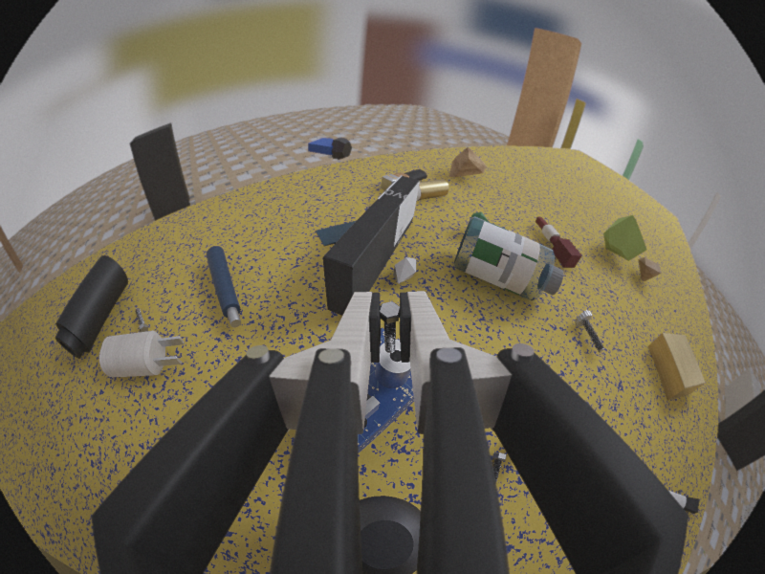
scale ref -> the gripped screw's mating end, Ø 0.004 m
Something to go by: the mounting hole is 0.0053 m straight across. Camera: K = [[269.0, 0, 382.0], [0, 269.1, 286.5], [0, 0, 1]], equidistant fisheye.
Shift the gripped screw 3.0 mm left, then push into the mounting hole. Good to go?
No. That move goes the wrong way. Tilt the gripped screw's top 7° right, pivoting on its bottom. Shift the gripped screw 3.0 mm right. Then guide it straight in.

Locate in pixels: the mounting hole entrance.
(396, 355)

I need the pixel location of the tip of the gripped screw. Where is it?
(390, 348)

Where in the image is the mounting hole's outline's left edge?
(389, 354)

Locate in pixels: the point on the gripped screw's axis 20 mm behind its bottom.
(389, 315)

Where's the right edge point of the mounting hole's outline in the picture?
(403, 357)

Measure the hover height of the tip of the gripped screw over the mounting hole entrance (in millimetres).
3.9 mm

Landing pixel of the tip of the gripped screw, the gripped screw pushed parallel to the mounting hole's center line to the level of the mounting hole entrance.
(388, 354)

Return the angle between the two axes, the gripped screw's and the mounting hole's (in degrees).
7°
